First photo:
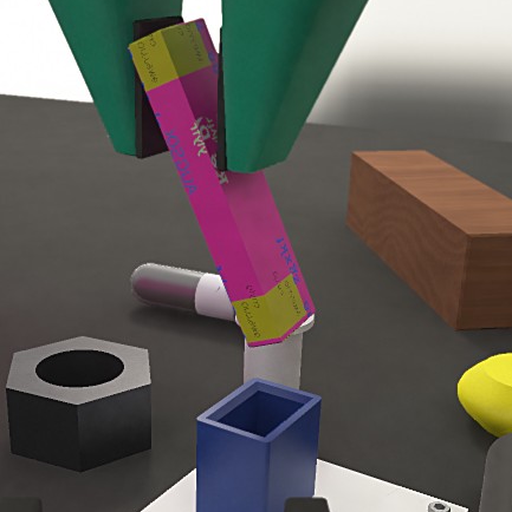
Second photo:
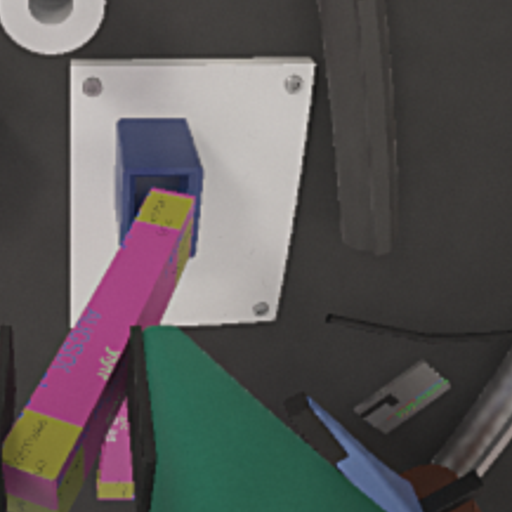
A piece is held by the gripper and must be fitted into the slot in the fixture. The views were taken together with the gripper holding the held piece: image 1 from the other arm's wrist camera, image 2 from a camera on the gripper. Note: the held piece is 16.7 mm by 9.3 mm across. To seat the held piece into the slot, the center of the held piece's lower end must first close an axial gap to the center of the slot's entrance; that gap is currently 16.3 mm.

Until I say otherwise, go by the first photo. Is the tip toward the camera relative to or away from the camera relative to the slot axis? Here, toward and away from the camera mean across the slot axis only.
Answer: away
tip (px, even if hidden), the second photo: x=172, y=222
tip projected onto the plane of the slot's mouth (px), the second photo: x=163, y=183
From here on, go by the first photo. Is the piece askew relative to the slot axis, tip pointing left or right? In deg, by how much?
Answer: 23° right
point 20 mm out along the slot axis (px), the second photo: x=170, y=265
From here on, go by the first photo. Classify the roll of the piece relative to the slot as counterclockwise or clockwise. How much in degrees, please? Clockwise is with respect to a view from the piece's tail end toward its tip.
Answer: 0°
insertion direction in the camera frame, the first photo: [-0.01, 0.92, 0.40]
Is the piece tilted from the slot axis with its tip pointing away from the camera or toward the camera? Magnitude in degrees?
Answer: 6° toward
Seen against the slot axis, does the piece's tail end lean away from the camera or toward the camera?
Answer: away
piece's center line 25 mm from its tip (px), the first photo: x=244, y=229
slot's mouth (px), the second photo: x=160, y=215
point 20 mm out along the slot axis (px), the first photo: x=264, y=327
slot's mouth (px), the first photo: x=260, y=407
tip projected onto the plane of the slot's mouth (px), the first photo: x=279, y=393
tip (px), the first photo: x=283, y=330
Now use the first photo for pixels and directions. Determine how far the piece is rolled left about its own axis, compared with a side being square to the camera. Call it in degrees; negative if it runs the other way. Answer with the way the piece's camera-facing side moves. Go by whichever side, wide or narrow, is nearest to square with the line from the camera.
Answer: 36
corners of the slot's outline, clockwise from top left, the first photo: x=214, y=417, x=258, y=384, x=305, y=398, x=262, y=433
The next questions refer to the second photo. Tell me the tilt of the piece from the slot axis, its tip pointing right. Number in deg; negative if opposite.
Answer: 24
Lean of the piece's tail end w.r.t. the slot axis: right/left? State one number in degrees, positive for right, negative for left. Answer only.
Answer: -24
